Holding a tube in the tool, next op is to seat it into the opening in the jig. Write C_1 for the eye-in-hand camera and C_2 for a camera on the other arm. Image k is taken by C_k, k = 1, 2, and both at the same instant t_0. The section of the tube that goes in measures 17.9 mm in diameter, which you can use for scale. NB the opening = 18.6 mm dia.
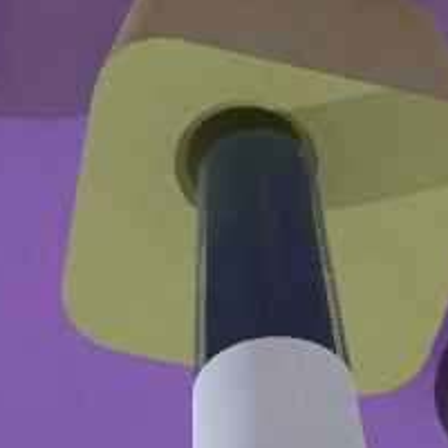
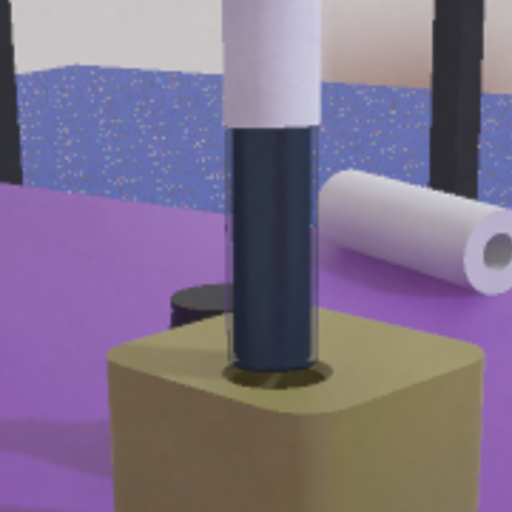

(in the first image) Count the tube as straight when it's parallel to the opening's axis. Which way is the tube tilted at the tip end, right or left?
Left
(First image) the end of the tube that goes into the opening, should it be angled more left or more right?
right
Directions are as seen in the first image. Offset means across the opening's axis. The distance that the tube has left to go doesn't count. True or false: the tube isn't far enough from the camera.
False
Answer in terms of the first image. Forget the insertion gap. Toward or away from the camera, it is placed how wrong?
Too far away from the camera
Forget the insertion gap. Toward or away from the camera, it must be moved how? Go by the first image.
Toward the camera
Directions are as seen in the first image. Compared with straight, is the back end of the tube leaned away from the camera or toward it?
Away from the camera
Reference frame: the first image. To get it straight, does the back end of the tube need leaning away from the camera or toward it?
Toward the camera
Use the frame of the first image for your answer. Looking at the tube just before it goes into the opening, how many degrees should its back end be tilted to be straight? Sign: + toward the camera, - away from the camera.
+5°
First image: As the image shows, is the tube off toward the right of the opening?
Yes
